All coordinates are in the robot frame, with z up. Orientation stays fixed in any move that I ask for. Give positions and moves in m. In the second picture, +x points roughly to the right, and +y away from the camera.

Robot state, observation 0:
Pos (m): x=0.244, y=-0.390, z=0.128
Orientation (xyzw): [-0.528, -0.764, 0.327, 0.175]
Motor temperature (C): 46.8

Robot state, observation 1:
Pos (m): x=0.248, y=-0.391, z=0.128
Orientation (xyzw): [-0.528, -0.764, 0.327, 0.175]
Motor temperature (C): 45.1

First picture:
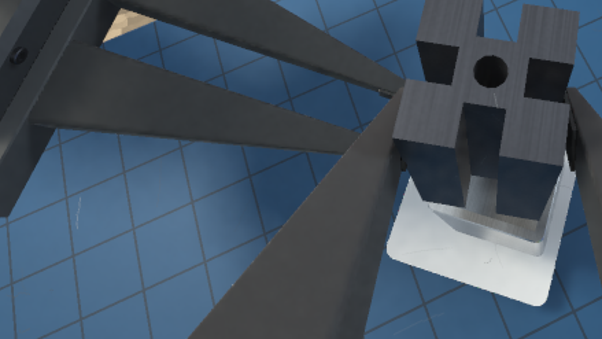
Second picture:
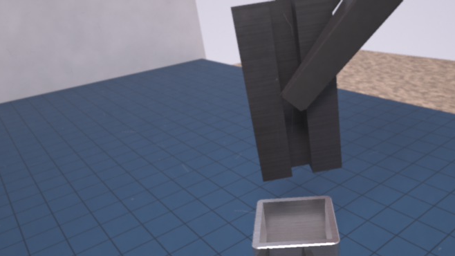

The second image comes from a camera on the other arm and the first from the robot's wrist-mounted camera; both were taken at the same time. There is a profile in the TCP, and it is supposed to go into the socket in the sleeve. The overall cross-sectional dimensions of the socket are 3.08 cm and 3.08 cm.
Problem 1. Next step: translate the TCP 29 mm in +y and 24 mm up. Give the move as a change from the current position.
x=0.000, y=0.029, z=0.024

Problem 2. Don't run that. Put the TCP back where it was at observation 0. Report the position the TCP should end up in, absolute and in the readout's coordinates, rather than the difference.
x=0.244, y=-0.390, z=0.128

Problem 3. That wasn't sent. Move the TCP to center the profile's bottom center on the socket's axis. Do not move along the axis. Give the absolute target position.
x=0.245, y=-0.391, z=0.128
